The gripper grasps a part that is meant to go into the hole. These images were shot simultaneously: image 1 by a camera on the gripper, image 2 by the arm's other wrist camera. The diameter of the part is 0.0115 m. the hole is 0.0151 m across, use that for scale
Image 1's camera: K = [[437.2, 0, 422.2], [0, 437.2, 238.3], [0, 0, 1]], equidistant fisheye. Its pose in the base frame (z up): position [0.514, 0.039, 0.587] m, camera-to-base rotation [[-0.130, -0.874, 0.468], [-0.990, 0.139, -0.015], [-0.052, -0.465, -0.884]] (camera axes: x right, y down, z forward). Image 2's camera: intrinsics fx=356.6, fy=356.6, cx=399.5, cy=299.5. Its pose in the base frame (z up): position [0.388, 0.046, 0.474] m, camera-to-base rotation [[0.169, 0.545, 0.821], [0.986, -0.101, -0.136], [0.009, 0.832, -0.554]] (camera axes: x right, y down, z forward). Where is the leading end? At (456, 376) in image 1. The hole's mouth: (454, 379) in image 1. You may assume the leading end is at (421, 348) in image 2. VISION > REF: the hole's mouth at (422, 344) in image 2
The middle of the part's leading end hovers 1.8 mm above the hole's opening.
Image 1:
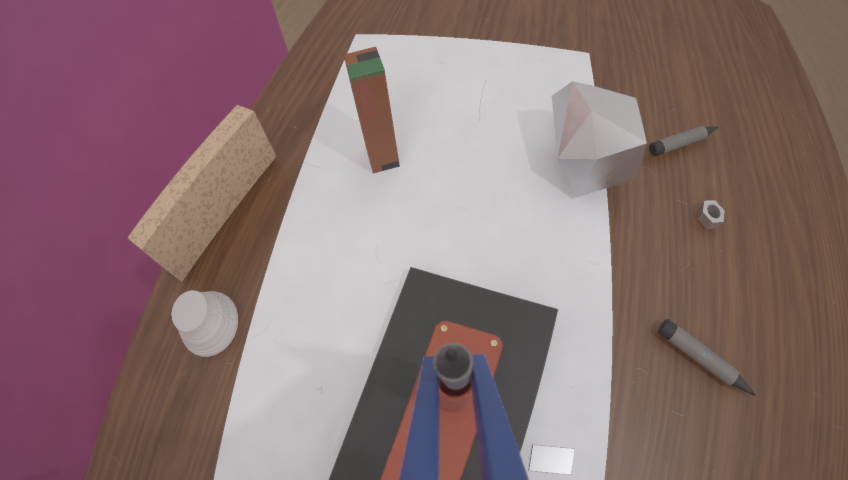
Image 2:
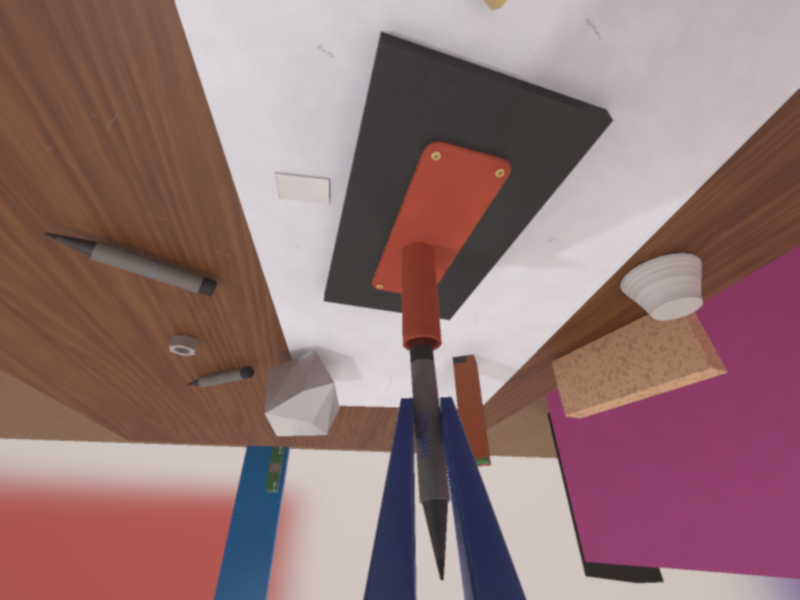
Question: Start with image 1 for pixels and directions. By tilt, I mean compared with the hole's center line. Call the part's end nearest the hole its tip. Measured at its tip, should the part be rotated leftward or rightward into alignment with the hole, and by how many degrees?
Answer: Leftward, 2°

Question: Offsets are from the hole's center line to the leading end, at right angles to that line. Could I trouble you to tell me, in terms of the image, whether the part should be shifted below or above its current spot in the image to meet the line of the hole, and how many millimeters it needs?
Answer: Below, 0.9 mm

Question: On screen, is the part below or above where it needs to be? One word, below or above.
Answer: above

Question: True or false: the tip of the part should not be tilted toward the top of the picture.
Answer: True

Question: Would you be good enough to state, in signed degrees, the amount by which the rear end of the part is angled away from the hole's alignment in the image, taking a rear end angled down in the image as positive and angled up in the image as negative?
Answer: +6°

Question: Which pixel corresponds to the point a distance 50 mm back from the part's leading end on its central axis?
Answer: (454, 366)

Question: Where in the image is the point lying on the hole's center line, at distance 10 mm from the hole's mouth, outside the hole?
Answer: (455, 375)

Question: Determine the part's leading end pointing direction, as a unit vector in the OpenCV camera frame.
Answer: [0.09, 0.37, 0.92]

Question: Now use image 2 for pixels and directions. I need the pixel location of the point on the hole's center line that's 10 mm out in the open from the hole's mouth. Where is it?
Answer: (423, 363)

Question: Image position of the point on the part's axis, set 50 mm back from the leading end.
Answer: (431, 457)

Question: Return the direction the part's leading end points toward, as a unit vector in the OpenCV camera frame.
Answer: [-0.04, -0.77, 0.64]

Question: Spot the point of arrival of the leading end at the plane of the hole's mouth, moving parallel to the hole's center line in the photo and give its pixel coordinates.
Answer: (421, 345)

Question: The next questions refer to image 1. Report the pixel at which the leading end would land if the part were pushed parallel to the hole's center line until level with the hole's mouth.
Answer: (455, 377)

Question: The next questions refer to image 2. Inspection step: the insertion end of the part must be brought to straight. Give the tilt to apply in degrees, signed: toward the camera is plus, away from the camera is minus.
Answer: 6°

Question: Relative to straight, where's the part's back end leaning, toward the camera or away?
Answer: It's leaning toward the camera.
